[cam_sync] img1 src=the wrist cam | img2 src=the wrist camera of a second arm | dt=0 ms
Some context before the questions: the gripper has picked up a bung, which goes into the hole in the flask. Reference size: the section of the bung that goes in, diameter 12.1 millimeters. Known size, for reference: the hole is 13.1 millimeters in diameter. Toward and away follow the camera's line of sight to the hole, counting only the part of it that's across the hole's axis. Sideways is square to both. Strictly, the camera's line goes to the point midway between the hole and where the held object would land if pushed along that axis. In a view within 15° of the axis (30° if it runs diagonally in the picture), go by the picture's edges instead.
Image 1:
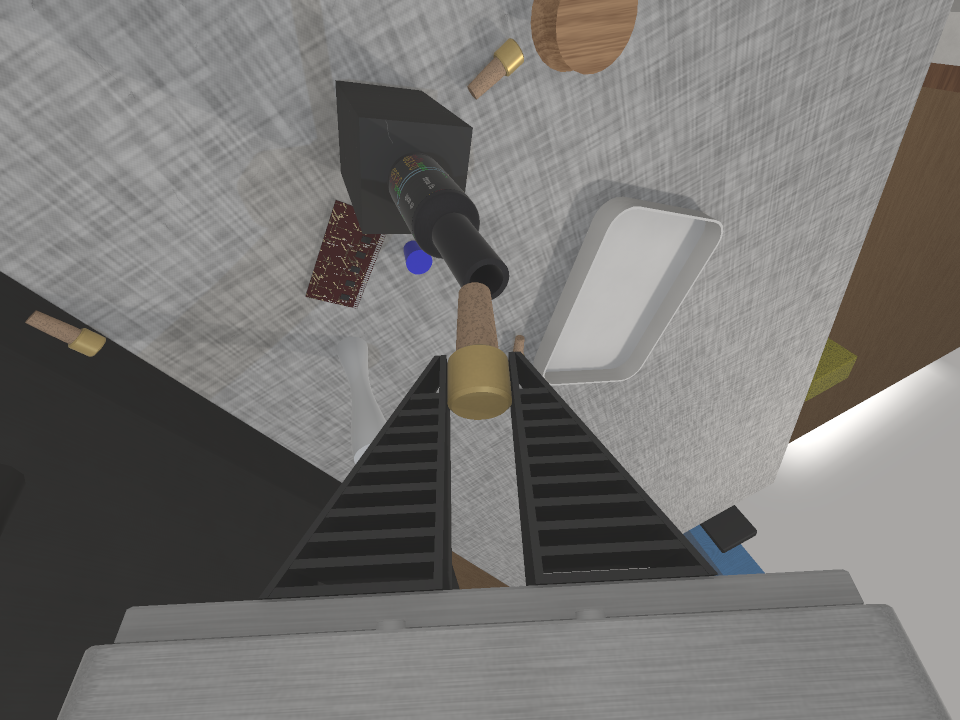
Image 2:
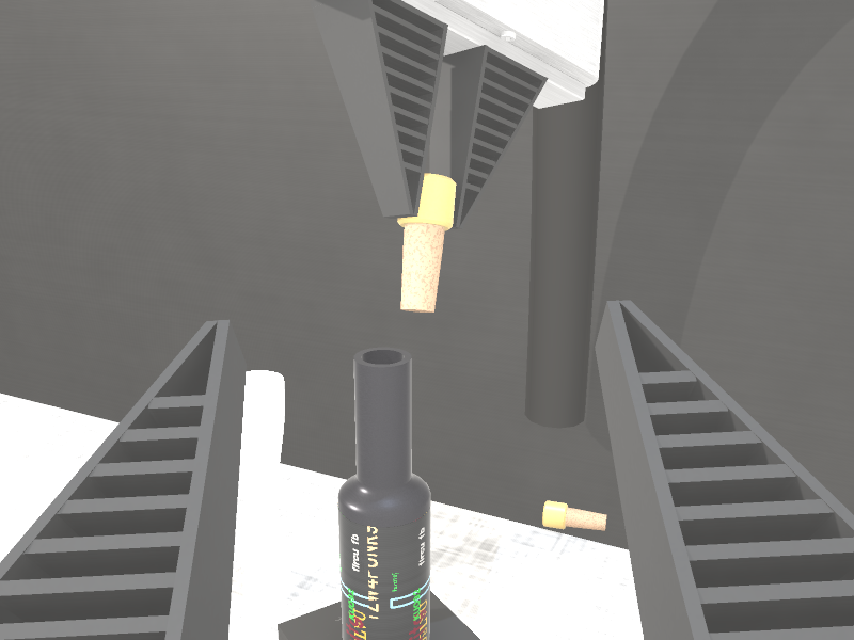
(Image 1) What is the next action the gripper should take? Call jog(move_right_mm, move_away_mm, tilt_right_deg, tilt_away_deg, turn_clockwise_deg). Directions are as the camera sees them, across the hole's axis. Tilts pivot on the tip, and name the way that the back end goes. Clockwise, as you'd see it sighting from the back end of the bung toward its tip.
jog(5.7, 9.3, 21, -3, 0)
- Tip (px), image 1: (474, 294)
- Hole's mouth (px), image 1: (486, 281)
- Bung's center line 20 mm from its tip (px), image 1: (477, 344)
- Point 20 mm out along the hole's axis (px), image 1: (508, 312)
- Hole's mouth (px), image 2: (382, 356)
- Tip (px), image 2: (417, 310)
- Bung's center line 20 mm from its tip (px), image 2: (423, 245)
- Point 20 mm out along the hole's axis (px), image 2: (381, 294)
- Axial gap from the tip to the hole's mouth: 14.1 mm
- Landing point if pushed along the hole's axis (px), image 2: (417, 354)
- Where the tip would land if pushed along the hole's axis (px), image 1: (460, 272)
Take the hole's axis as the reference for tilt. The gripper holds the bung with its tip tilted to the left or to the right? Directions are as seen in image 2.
The tip is tilted to the left.
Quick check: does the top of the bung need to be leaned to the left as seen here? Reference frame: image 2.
Yes.
